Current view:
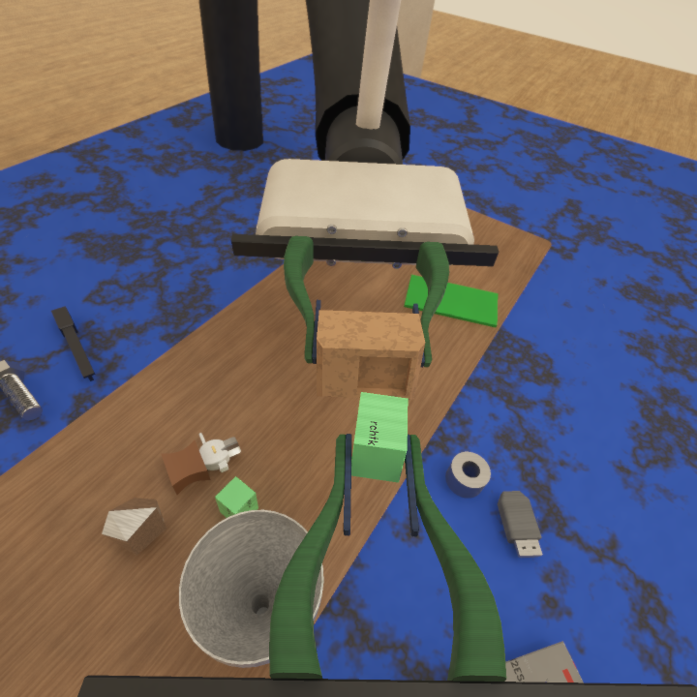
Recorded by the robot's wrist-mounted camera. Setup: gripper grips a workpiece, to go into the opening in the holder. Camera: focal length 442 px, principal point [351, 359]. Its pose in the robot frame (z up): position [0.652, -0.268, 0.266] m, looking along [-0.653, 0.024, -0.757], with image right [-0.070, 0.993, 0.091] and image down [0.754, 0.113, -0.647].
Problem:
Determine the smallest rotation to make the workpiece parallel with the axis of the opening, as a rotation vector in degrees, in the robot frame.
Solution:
[-1, 1, 7]
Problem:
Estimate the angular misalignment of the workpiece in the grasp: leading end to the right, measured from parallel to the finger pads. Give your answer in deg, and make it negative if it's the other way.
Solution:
5
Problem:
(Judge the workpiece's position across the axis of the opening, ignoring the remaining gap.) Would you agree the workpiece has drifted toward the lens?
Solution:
Yes
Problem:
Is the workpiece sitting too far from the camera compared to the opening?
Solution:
No
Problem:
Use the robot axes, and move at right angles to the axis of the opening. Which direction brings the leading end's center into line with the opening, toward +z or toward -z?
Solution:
-z
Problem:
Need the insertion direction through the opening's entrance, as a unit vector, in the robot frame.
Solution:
[-0.98, -0.06, -0.17]
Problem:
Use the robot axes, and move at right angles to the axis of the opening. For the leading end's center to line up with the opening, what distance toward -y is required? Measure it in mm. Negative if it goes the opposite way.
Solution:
-2.9
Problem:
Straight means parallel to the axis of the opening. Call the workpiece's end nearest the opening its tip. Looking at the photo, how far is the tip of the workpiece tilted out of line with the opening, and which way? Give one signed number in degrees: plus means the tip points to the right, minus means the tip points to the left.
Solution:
7°
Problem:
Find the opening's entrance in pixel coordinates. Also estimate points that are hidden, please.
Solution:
[383, 376]
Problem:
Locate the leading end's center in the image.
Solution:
[381, 411]
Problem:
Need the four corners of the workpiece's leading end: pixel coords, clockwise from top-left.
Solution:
[361, 391], [407, 397], [400, 430], [356, 423]
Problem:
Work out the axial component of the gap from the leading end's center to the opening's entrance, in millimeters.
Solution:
23.6
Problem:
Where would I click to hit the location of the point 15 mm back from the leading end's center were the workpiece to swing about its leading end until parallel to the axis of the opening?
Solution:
[384, 445]
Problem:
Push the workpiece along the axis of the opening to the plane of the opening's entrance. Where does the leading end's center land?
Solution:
[377, 367]
